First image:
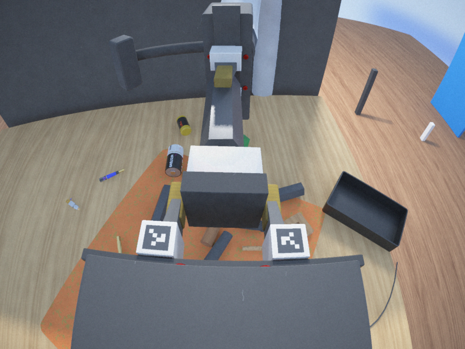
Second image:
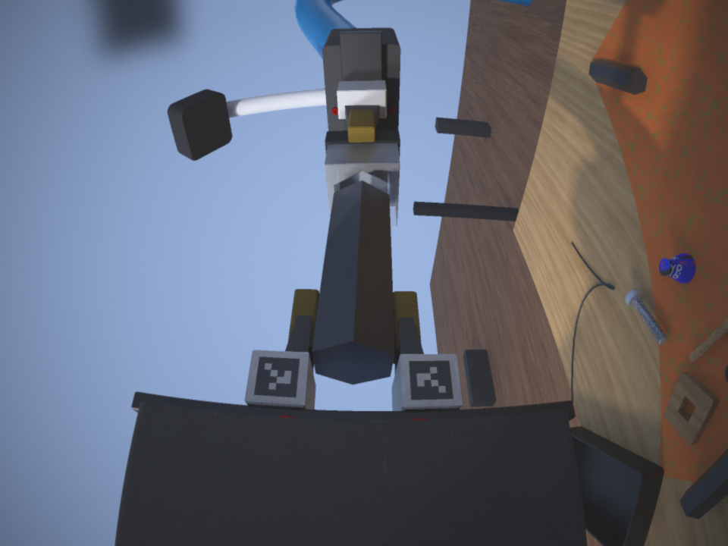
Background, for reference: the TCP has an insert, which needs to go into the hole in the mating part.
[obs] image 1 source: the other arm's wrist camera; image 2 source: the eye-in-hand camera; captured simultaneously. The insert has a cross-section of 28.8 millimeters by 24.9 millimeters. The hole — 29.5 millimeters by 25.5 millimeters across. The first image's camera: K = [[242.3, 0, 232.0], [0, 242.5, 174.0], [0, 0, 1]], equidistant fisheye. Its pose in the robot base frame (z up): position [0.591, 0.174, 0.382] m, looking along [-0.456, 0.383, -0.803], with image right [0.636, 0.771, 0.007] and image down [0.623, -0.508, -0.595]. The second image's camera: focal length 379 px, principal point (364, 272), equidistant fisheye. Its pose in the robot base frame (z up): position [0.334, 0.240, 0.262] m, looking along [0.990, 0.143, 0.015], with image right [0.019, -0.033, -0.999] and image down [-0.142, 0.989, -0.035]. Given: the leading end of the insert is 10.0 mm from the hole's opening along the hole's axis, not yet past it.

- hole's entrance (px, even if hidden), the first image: (225, 166)
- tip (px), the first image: (221, 153)
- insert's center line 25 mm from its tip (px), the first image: (222, 126)
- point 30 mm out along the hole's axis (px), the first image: (225, 132)
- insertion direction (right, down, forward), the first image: [0.00, 0.79, -0.62]
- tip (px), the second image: (361, 206)
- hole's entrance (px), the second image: (363, 197)
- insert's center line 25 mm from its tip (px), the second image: (359, 242)
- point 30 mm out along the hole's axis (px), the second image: (362, 239)
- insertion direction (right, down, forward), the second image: [0.01, -0.74, 0.67]
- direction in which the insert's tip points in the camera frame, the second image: [0.03, -0.73, 0.68]
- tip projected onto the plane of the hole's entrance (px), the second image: (361, 193)
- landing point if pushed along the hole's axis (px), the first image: (221, 165)
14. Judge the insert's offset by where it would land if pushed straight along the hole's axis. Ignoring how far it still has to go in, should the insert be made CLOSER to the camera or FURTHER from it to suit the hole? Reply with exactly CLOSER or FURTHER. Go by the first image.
FURTHER
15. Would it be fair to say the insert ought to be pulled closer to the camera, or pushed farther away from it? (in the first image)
pushed
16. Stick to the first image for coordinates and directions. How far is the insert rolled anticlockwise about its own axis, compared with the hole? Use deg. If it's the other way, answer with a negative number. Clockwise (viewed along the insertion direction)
-3
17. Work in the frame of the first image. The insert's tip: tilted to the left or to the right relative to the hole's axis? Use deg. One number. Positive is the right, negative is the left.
+1
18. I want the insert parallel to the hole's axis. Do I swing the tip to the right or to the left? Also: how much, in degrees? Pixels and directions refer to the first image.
1° left
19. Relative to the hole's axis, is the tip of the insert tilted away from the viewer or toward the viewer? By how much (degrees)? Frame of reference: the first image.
1° away
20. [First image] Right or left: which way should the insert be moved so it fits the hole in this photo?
right
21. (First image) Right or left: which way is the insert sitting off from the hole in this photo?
left
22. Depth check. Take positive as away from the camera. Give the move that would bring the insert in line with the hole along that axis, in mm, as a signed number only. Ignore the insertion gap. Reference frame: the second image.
+2.4
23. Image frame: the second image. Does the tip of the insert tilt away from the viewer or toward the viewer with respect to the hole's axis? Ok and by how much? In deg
1° away
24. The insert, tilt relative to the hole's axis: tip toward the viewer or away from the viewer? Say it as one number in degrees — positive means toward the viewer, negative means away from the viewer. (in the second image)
-1
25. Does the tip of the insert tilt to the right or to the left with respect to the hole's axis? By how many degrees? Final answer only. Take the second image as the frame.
1° right
